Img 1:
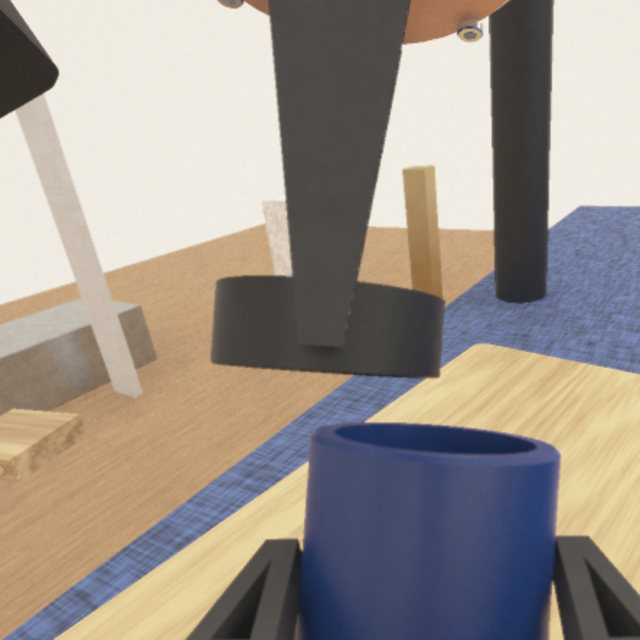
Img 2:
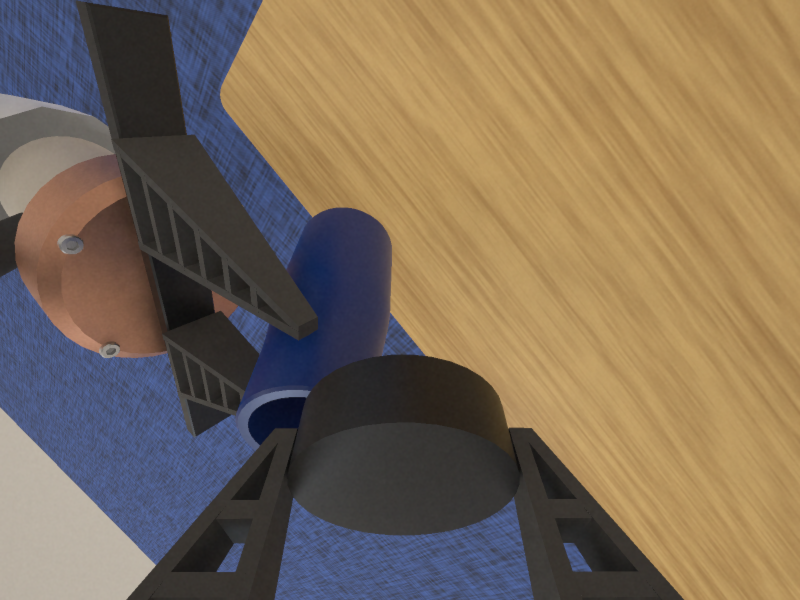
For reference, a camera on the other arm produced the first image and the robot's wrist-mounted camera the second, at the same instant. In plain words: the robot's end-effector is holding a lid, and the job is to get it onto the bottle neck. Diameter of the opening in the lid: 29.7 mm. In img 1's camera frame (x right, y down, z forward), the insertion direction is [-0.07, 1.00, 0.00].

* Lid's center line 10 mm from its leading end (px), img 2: (403, 479)
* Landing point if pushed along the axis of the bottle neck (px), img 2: (402, 390)
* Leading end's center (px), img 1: (328, 370)
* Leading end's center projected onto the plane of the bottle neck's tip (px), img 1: (325, 413)
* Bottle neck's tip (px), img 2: (306, 432)

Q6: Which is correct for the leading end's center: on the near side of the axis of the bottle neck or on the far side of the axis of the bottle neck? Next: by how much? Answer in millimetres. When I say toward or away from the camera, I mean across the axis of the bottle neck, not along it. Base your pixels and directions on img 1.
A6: 19.1 mm to the far side

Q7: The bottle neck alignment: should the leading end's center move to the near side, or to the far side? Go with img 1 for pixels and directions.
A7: Near side
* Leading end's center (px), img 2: (402, 421)
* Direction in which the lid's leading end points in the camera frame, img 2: [0.00, -0.62, 0.79]
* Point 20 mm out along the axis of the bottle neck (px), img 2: (283, 540)
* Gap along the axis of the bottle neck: 6.5 mm
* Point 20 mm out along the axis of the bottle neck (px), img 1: (446, 268)

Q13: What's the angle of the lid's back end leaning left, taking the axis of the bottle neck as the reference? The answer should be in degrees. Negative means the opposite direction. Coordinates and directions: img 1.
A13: 0.0

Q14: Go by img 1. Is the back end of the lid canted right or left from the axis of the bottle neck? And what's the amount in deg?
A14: 0.0°
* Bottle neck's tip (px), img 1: (434, 436)
